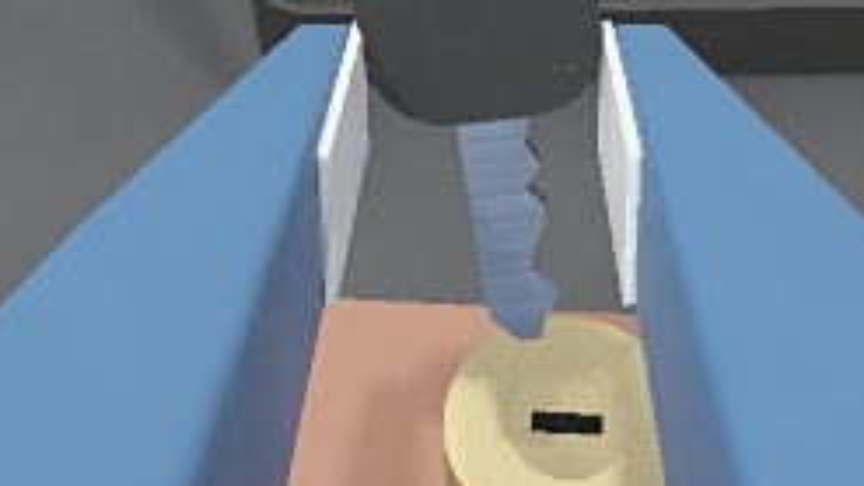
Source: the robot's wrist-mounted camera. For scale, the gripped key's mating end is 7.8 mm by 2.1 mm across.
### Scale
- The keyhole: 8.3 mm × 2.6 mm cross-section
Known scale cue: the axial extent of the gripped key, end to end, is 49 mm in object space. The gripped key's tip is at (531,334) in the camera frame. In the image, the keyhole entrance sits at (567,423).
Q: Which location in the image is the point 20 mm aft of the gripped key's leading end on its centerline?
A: (503,163)
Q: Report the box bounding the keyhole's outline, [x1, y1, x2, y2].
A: [530, 411, 603, 436]
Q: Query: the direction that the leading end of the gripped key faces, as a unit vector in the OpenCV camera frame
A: [0.15, 0.93, 0.34]
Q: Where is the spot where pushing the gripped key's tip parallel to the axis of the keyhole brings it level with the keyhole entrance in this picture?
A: (524,421)
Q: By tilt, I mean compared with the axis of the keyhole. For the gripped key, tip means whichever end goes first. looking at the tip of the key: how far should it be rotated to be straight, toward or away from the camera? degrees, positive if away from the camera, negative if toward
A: +25°
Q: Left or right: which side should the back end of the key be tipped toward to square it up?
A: Right
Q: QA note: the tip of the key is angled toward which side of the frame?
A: Right
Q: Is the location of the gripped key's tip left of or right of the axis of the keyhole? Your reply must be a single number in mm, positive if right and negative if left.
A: -4.9
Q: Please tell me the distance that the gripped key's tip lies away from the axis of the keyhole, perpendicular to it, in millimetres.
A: 4.9
